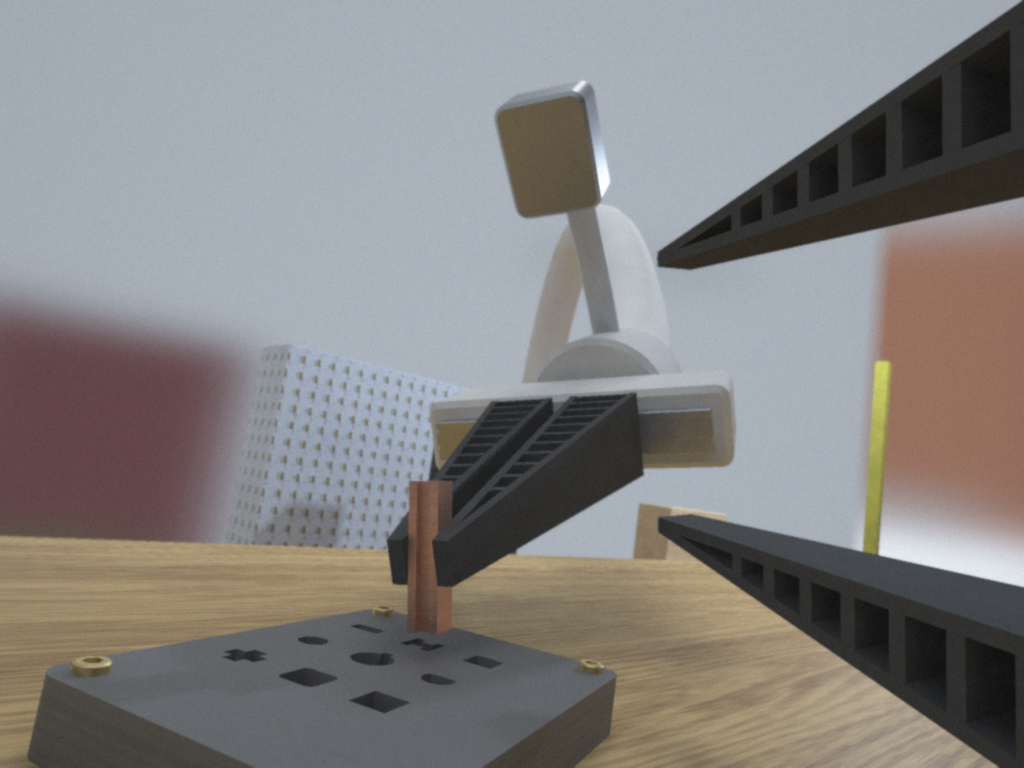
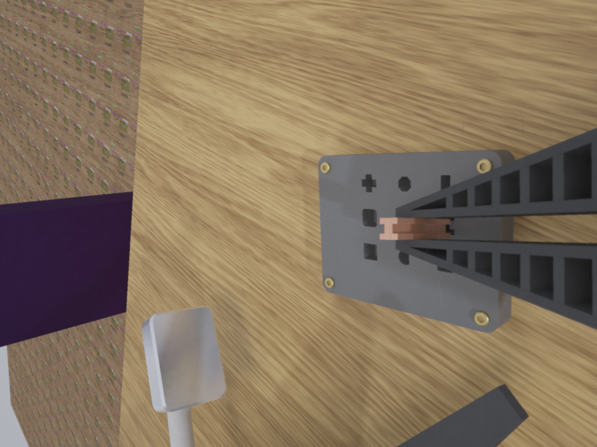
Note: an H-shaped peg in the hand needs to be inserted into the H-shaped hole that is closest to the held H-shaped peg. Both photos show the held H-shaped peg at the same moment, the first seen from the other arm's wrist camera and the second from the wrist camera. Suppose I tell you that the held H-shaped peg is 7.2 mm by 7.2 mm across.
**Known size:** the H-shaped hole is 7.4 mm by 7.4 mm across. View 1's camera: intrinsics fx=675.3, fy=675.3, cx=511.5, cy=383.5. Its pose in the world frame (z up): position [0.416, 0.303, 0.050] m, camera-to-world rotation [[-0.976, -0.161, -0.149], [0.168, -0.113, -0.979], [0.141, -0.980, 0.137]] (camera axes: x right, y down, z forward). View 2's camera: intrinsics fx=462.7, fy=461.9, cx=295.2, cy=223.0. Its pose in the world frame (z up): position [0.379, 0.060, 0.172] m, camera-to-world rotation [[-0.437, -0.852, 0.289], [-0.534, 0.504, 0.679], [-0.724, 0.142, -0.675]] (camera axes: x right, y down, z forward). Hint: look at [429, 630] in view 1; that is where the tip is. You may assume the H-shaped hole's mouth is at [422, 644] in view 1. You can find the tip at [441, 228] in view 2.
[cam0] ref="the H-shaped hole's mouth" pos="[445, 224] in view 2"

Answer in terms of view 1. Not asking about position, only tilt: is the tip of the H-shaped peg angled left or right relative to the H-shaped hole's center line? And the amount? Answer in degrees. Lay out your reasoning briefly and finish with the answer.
Tip at [429, 630]
30 mm back along its center line: [430, 491]
If it were straight, that would be at [450, 492]
The difference has a component of 19.8 px left
At about 4.46 px/mm, that's 19.8 / 4.46 = 4.4 mm
Its back end leans asin(4.4 / 30) = 8° that way, so its tip points right
=> right, 8°

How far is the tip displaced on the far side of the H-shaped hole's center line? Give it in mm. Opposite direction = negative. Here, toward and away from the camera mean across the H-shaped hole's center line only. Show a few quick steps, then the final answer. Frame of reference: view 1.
View 1: tip at [429, 630], H-shaped hole at [422, 644]
View 2: tip at [441, 228], H-shaped hole at [445, 224]
Let g be the gap along the axis, d the offset away from view 1's camera, and s the offset to the right in view 1
s ≈ 1.0 mm
In view 1 it looks 3.0 mm out along the axis: 0.97 g + 0.24 d = 3.0
In view 2 it looks 1.6 mm out along the axis: 0.5 g - 0.85 d - 0.17 s = 1.6
Solving: g = 3.1 mm, d = -0.2 mm
=> -0.2

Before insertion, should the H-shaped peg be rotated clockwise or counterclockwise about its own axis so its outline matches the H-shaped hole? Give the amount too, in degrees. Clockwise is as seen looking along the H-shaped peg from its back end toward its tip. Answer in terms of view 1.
clockwise, 5°

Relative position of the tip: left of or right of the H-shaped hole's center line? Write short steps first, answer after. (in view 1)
Tip at [429, 630], H-shaped hole at [422, 644]
Gap along the axis ≈ 3.1 mm
Pushed straight in, it lands at [427, 645]
Its miss has a component of 4.7 px right
Scale that way ≈ 4.6 px/mm
Offset = 4.7 / 4.6 = 1.0 mm
=> right

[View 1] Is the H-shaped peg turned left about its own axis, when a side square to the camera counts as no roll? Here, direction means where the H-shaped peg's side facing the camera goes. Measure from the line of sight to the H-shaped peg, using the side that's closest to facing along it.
yes

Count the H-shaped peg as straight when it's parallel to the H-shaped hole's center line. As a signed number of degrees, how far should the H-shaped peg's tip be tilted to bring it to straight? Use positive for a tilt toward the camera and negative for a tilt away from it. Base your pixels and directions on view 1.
-2°

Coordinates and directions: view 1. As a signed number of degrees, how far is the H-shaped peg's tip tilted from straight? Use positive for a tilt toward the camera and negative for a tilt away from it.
+2°
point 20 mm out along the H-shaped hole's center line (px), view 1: [437, 551]
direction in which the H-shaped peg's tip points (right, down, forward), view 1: [0.01, 0.99, -0.16]
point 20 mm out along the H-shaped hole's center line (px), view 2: [416, 233]
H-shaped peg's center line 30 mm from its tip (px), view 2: [392, 228]
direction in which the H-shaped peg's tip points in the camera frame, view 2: [0.75, 0.01, 0.66]
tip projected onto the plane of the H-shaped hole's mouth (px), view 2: [446, 227]

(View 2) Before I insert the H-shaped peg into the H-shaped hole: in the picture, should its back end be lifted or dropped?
Dropped

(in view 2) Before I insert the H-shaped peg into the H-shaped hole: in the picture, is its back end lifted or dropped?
Lifted
